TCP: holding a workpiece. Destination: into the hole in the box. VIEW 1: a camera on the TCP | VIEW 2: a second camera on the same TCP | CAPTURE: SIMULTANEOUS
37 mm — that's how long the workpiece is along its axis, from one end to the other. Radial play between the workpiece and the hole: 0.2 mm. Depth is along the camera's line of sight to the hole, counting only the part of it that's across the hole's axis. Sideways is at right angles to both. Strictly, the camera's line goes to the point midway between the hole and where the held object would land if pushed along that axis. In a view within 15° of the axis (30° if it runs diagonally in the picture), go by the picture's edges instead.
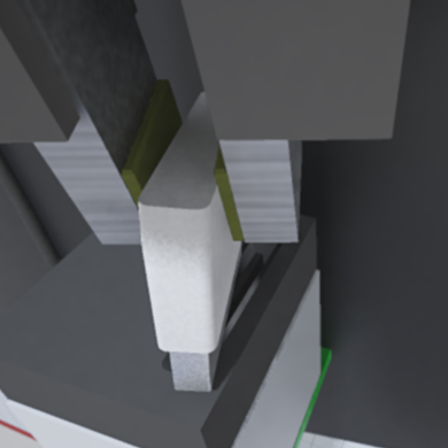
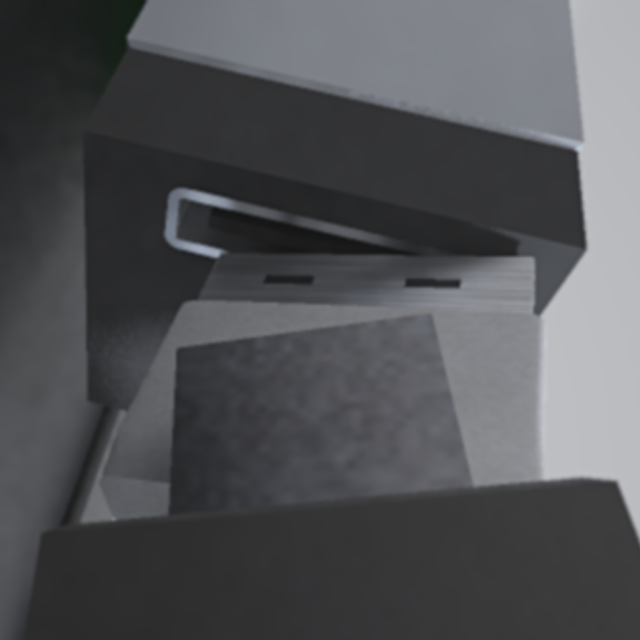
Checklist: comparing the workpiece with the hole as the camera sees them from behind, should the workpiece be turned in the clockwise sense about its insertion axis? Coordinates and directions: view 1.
Yes
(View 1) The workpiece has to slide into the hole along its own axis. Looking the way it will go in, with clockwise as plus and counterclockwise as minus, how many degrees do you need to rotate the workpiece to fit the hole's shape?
+18°
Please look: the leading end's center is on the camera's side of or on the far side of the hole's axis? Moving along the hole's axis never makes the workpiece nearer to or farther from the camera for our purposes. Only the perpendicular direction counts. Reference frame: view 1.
Camera's side
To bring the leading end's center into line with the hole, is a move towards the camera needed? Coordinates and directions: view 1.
No
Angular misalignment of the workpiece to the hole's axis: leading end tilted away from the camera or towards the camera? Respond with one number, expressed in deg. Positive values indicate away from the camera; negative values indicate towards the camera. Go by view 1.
-1
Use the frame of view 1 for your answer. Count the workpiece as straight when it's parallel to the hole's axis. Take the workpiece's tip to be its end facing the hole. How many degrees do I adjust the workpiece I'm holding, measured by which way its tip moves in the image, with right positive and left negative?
7°
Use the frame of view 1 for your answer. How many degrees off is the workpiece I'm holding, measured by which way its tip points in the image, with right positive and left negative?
-7°
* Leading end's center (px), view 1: [213, 310]
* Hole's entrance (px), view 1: [230, 295]
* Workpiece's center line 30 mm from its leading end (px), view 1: [206, 177]
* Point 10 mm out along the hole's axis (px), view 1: [223, 260]
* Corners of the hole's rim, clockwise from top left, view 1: [253, 237], [277, 242], [198, 373], [167, 363]
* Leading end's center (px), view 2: [366, 275]
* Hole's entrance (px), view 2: [323, 253]
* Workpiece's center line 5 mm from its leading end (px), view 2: [359, 302]
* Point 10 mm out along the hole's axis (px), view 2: [311, 314]
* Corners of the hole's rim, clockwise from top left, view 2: [179, 196], [484, 269], [462, 308], [174, 238]
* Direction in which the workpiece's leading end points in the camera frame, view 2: [0.31, -0.73, 0.61]
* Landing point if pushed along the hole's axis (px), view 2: [367, 268]
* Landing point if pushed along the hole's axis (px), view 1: [214, 314]
